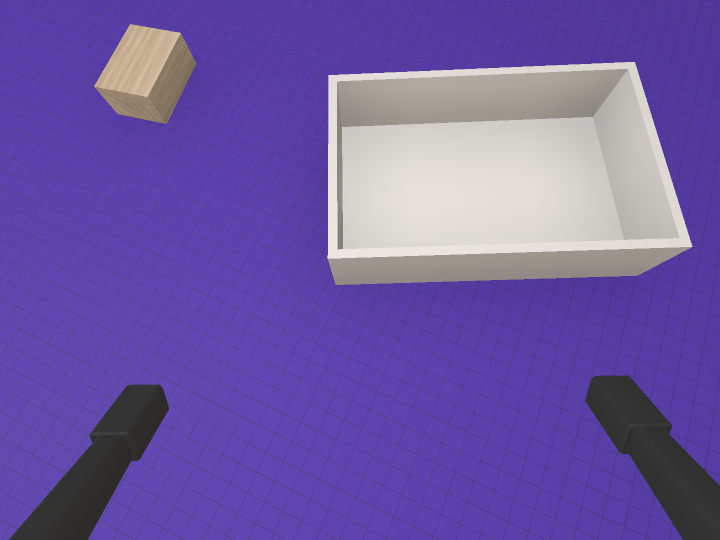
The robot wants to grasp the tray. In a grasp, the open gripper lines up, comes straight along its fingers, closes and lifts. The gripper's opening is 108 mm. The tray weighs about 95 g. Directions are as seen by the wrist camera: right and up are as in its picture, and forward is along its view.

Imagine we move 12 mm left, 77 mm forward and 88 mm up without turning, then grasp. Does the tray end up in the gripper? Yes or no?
No

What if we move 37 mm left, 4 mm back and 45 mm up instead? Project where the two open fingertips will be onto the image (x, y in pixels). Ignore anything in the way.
(10, 224) and (442, 211)

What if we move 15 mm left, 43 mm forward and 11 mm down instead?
(180, 389) and (479, 384)

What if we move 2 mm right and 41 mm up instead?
(174, 240) and (595, 228)

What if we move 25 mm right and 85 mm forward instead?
(305, 340) and (539, 335)

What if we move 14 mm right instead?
(220, 396) and (642, 389)

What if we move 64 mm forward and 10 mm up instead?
(238, 326) and (501, 320)

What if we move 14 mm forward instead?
(189, 381) and (559, 374)
